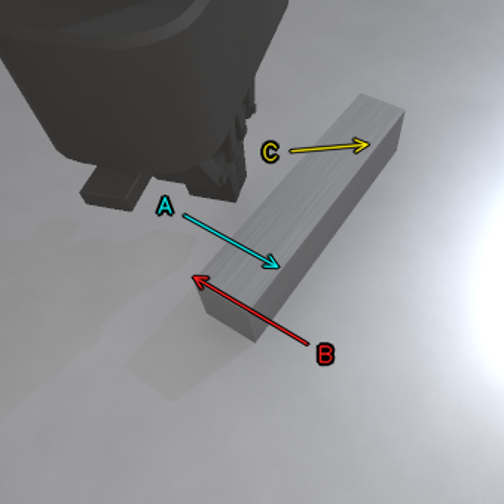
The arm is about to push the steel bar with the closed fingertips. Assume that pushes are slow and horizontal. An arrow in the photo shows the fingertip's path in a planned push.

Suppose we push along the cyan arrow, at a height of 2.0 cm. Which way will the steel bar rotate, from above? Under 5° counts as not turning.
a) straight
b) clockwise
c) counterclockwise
c
